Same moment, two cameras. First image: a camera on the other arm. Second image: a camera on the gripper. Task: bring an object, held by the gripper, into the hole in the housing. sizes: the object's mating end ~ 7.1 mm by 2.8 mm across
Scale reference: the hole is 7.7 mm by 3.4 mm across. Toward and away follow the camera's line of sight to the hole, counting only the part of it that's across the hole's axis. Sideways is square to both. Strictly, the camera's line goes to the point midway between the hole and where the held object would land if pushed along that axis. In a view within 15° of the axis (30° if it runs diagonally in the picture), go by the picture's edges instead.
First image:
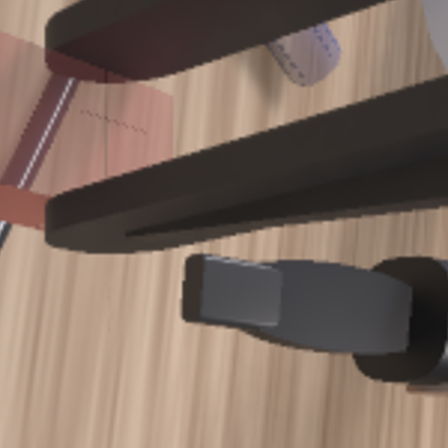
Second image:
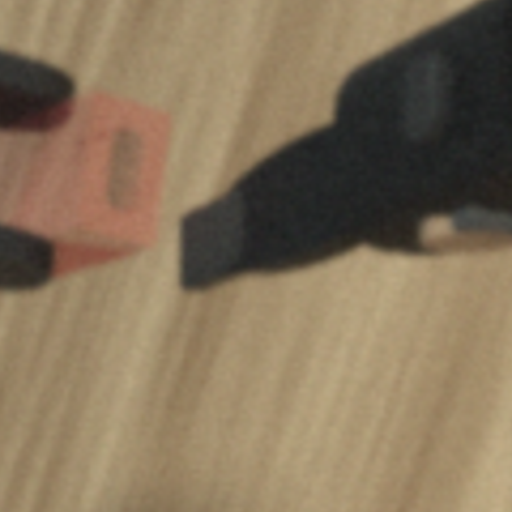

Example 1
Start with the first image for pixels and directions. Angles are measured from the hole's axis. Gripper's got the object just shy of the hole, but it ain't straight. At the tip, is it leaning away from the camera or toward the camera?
Away

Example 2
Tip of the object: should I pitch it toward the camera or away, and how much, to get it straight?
Toward, 6.9°

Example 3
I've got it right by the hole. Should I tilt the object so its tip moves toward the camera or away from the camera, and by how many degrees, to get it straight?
Tip toward the camera, 6.9°

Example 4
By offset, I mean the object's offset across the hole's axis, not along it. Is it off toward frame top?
No

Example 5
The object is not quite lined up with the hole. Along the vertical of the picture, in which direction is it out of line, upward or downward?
Downward

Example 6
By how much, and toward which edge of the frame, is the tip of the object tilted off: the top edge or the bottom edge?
3.2° toward the bottom edge

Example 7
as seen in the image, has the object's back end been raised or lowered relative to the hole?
it's been raised.
